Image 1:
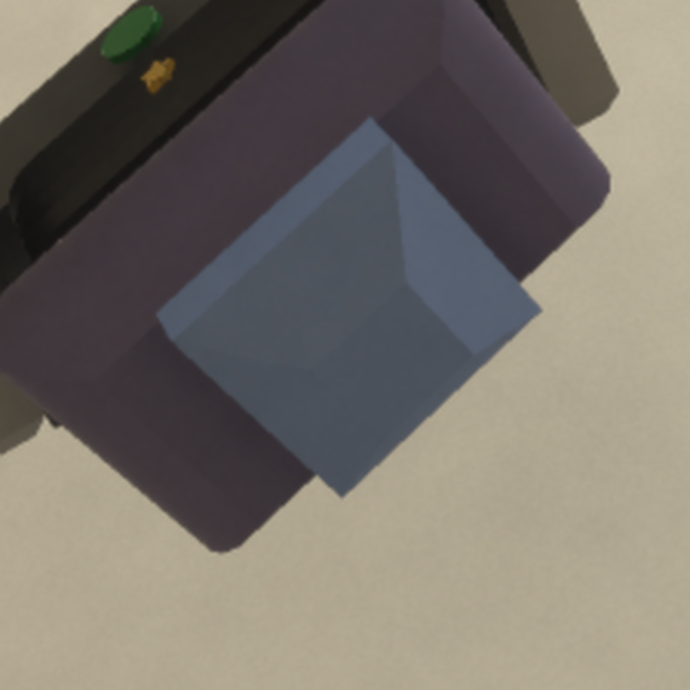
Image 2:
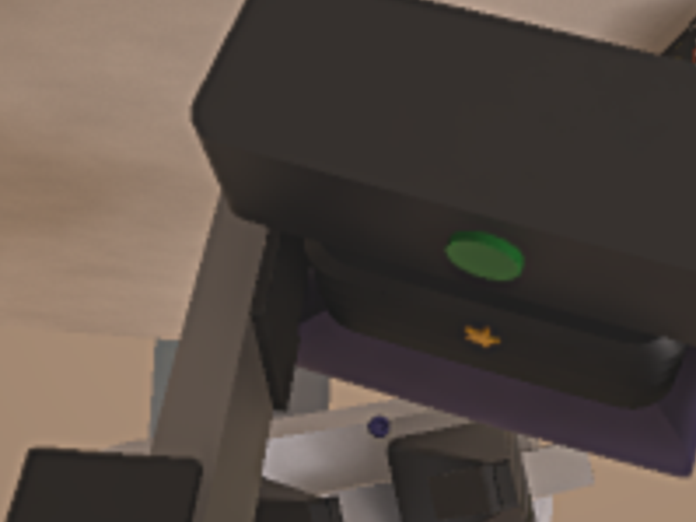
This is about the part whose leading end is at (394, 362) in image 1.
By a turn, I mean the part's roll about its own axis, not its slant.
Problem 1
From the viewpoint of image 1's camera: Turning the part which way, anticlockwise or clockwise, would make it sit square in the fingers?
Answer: Clockwise

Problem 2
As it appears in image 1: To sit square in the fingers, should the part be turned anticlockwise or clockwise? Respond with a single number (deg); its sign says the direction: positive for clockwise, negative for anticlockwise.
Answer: 16

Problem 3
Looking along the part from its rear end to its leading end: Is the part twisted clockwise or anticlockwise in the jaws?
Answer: Clockwise

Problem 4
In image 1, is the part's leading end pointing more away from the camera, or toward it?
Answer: Toward

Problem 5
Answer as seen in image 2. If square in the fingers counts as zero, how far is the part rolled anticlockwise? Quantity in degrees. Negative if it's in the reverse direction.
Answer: -16
